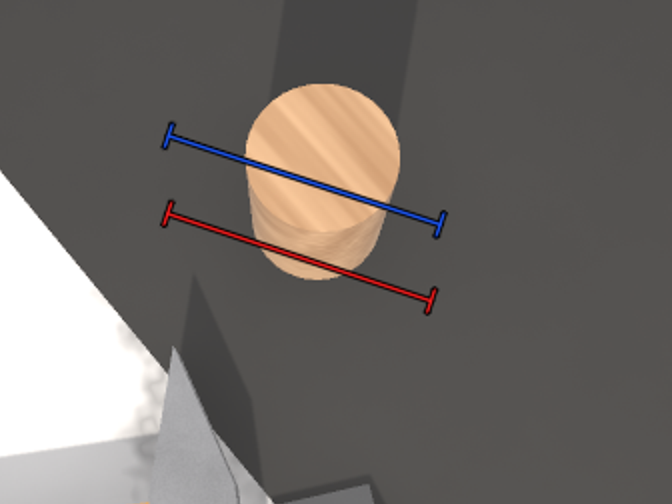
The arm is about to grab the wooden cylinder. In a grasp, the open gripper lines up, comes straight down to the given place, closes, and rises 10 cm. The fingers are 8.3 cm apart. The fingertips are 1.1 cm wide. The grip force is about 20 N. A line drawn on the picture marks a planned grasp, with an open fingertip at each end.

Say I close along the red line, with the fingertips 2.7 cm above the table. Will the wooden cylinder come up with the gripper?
No
